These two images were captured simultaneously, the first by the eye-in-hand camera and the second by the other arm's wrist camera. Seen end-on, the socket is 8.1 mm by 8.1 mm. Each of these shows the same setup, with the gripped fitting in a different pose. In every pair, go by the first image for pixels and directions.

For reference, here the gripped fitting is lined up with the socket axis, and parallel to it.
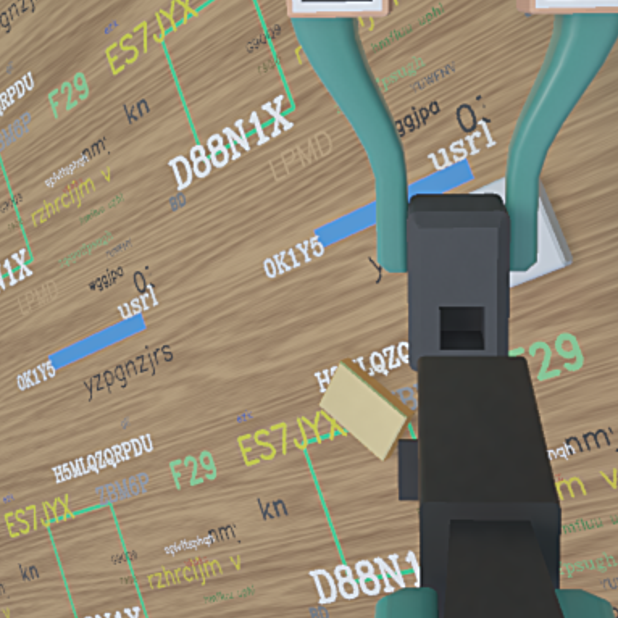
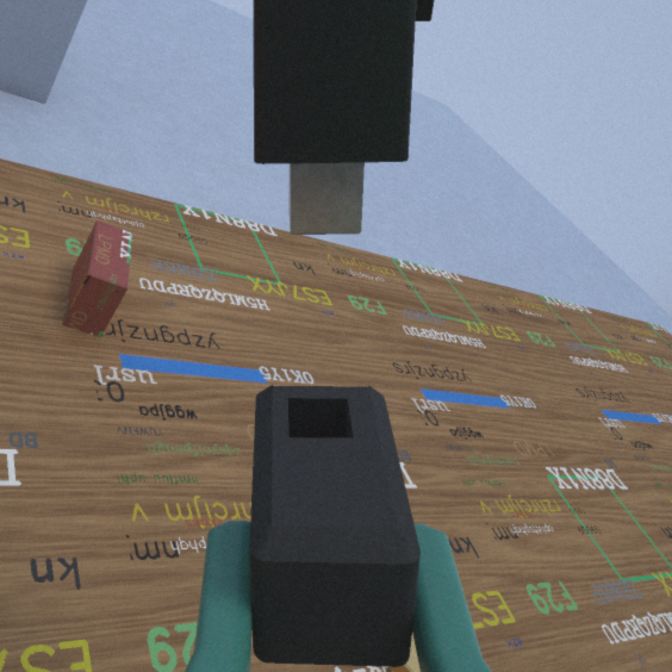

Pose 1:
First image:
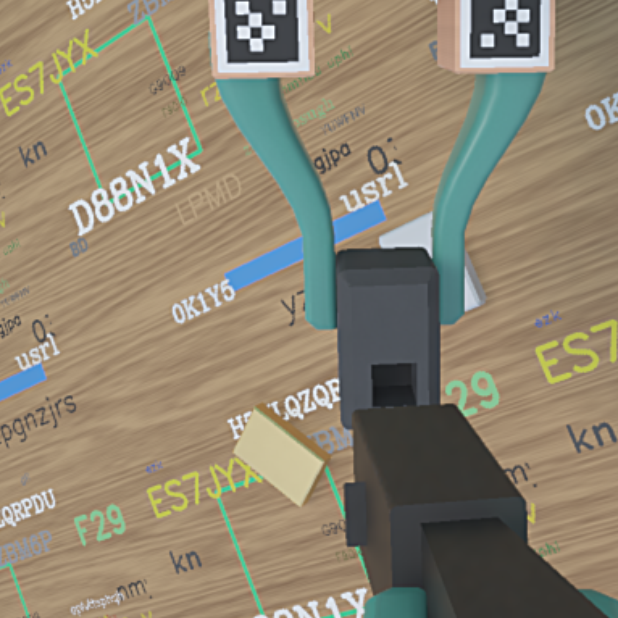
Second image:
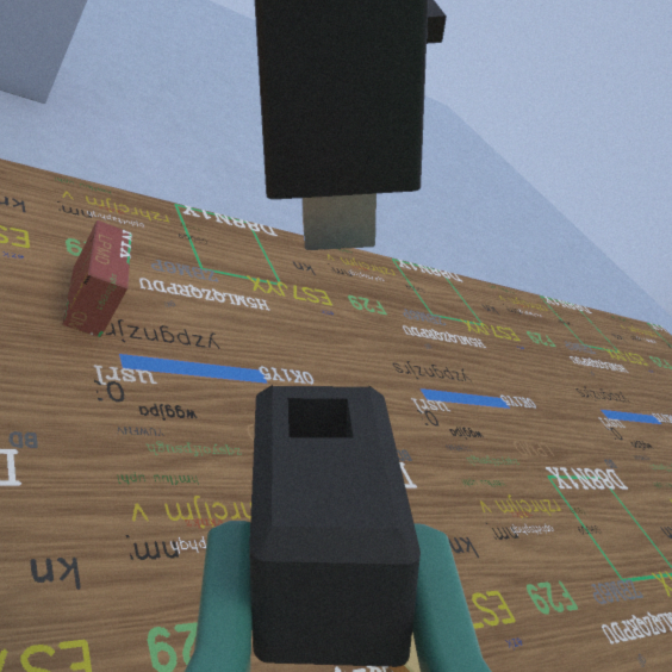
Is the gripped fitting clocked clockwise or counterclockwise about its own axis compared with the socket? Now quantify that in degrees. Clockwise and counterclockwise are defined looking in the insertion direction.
0.0 degrees
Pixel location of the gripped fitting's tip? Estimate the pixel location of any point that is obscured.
(398,452)
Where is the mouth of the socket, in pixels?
(394,385)

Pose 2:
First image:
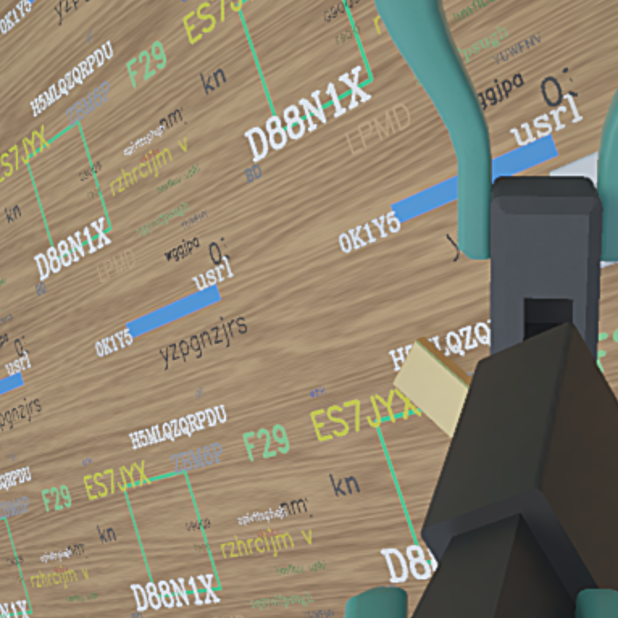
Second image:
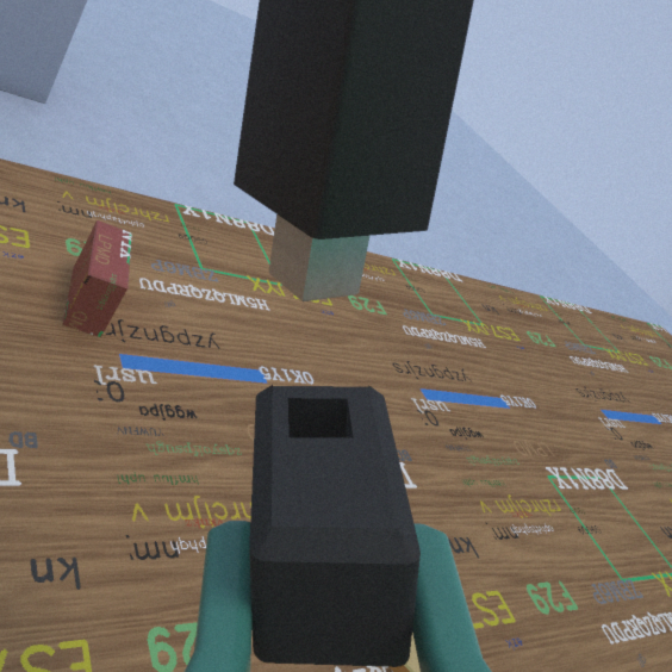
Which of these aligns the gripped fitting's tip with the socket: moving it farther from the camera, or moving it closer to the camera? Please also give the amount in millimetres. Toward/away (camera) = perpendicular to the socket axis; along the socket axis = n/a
farther, 0.6 mm
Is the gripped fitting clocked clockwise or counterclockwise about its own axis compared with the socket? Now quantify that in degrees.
counterclockwise, 29.6 degrees
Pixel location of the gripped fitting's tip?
(562,365)
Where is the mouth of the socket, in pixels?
(547,321)

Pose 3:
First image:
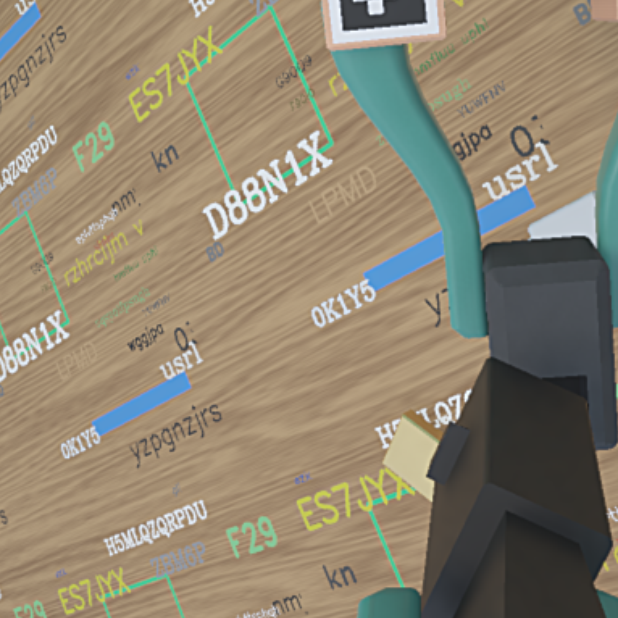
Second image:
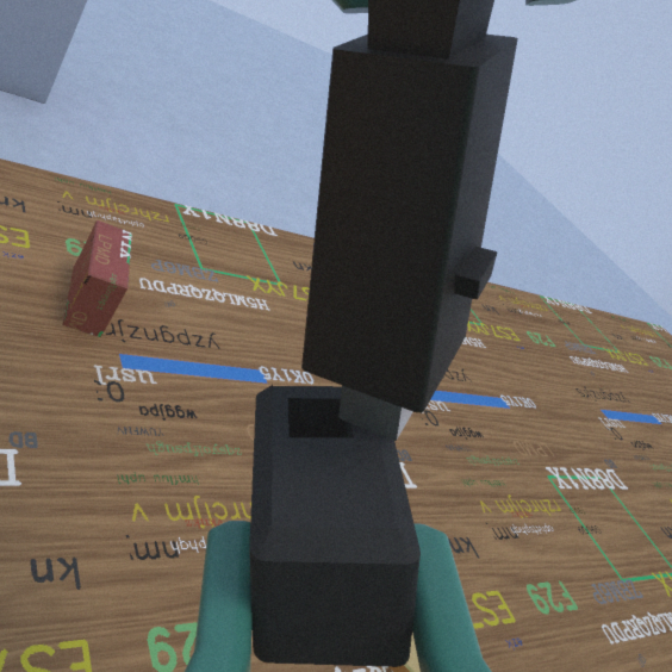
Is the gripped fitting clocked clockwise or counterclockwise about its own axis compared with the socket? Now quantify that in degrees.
clockwise, 28.6 degrees
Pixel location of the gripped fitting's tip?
(509,409)
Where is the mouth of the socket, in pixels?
(560,402)

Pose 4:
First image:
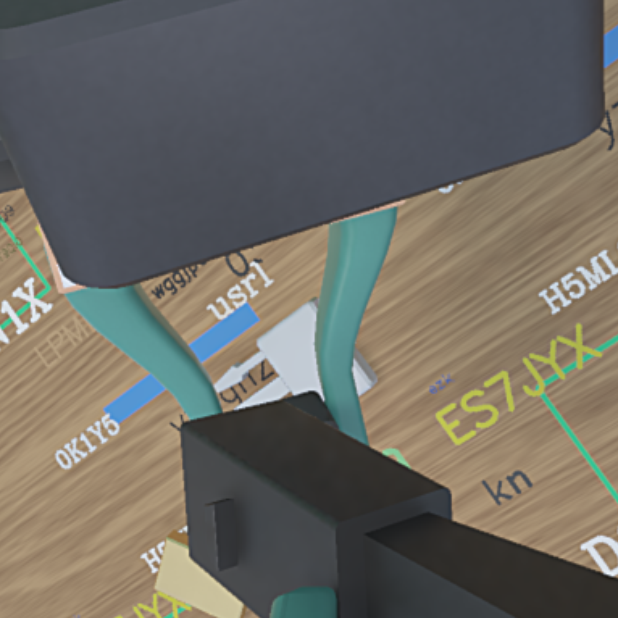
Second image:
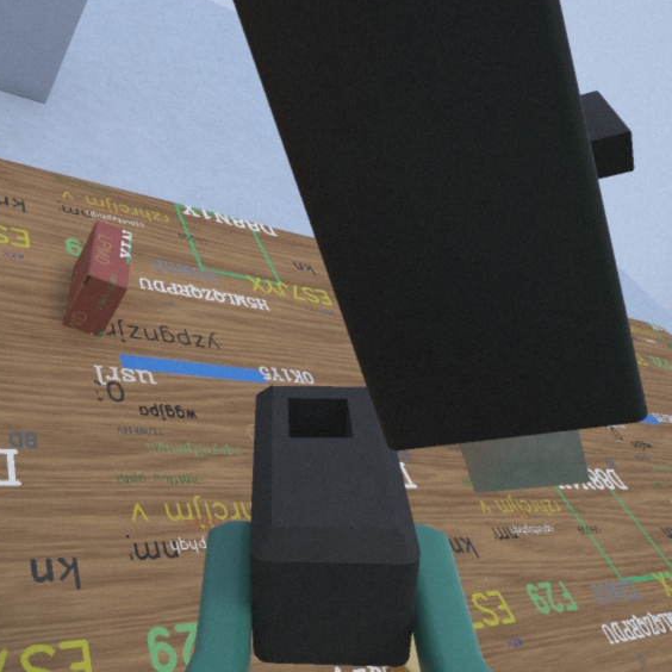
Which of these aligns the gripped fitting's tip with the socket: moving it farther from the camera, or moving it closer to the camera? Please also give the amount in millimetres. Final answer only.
farther, 31.9 mm
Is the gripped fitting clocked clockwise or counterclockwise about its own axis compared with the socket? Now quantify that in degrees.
clockwise, 10.9 degrees
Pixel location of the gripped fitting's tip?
(208,457)
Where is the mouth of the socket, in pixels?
(318,547)

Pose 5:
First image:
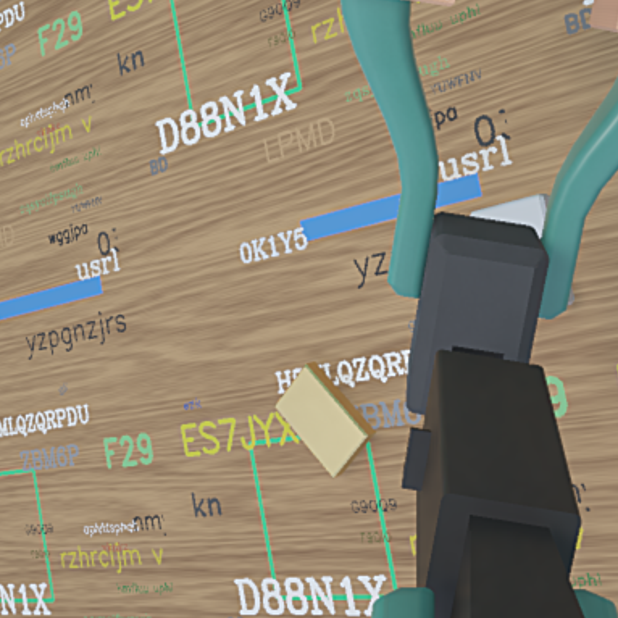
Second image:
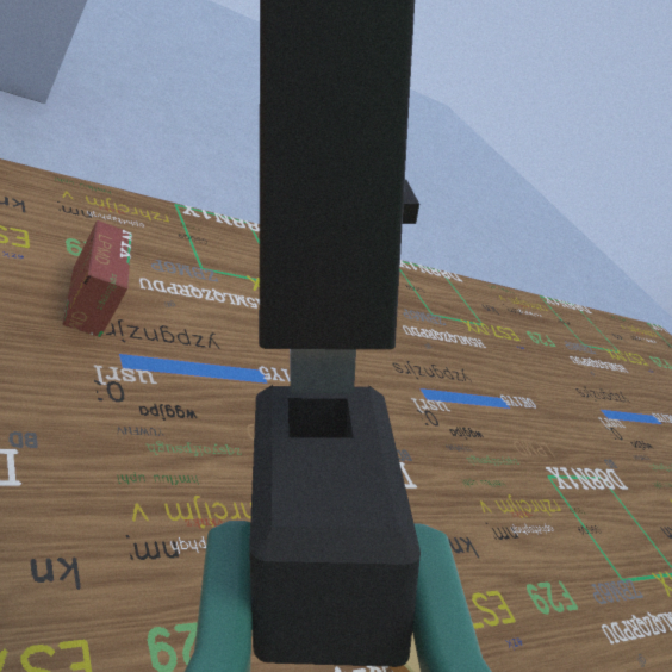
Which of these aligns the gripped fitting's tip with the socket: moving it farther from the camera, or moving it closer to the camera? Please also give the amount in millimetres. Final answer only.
closer, 0.1 mm
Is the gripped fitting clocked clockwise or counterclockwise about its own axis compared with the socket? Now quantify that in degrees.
0.0 degrees
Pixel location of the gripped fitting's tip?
(475,390)
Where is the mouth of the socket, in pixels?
(473,373)
